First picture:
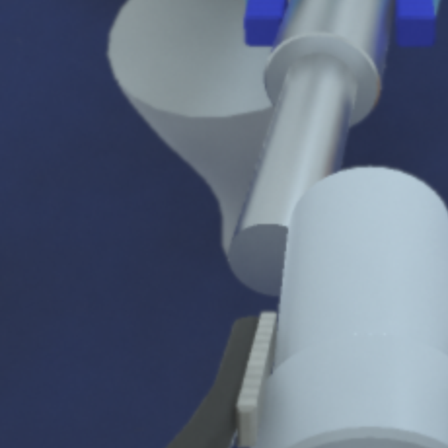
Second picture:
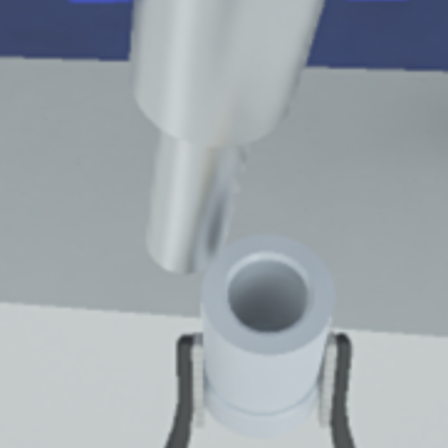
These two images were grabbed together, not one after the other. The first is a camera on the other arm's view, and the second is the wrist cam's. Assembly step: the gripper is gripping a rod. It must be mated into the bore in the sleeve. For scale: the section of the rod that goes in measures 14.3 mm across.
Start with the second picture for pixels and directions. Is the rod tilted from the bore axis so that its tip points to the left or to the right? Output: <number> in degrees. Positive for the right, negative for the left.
-6

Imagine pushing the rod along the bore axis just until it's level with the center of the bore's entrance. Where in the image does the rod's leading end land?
[185, 249]

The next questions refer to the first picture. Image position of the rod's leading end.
[273, 260]

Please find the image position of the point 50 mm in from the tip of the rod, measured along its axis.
[322, 79]

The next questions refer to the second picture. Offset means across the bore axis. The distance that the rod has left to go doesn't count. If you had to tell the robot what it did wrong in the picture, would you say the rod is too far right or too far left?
I'd say it's too far left.

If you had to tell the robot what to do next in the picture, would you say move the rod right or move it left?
I'd say move it right.

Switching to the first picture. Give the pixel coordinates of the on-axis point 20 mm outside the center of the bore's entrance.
[370, 149]

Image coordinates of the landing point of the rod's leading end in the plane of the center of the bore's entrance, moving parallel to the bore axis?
[271, 281]

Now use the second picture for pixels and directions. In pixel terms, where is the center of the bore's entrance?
[268, 293]

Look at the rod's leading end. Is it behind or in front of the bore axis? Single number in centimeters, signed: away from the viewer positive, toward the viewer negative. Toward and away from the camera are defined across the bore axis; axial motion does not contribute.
0.8

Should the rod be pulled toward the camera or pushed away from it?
pulled

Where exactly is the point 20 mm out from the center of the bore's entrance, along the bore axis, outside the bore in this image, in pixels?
[273, 241]

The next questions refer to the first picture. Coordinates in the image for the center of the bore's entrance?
[370, 234]

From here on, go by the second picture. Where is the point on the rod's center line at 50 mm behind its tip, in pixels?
[214, 71]

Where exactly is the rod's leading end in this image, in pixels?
[185, 238]

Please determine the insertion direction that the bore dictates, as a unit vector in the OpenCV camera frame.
[0.01, 0.49, 0.87]
